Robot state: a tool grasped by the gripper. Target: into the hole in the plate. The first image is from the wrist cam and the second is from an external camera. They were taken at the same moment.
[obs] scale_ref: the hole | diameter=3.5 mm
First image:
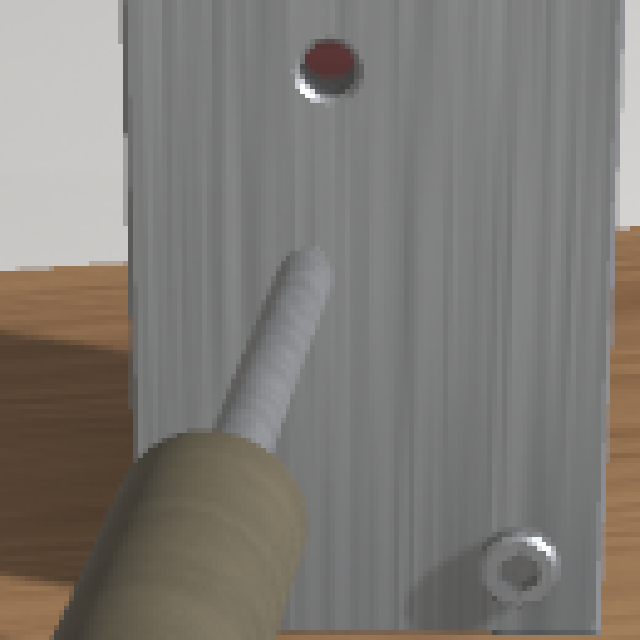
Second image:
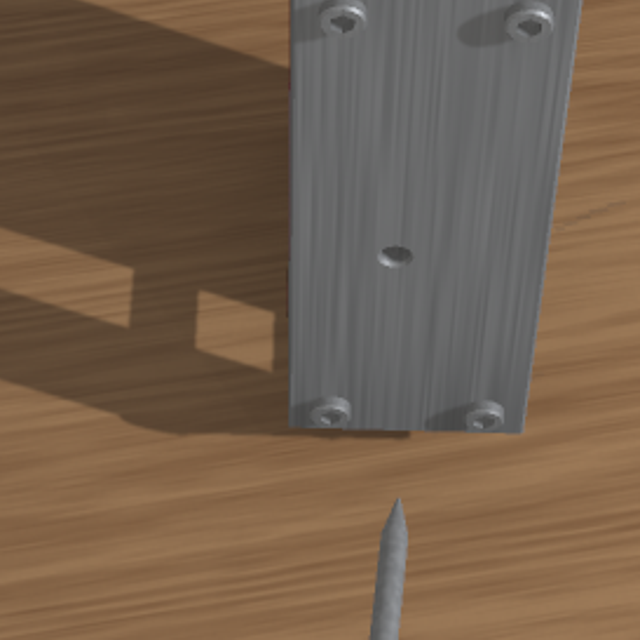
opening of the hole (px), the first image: [328, 71]
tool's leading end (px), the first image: [315, 248]
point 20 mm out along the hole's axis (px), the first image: [321, 186]
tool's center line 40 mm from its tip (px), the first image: [193, 566]
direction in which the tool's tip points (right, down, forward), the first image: [0.13, -0.43, 0.89]
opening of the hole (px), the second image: [395, 256]
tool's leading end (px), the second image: [398, 498]
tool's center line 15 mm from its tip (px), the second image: [384, 627]
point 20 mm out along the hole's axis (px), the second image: [397, 406]
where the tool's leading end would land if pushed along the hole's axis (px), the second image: [395, 251]
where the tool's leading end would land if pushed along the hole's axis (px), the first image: [328, 55]

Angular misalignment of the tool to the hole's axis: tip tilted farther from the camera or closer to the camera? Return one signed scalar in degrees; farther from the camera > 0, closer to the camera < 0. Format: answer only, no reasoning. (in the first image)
1

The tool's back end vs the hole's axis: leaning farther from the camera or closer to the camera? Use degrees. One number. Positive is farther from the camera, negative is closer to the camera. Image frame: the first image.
-1

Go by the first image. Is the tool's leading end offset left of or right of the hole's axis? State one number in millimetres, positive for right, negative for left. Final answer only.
0

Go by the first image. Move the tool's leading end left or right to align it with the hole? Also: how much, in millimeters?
0 mm

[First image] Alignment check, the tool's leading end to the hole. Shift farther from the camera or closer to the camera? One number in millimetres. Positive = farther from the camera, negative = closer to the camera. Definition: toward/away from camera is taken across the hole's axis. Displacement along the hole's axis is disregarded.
1

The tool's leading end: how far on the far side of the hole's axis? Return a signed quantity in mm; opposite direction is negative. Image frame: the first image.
-1

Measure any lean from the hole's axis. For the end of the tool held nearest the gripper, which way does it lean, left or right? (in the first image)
left

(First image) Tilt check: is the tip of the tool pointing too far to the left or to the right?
right
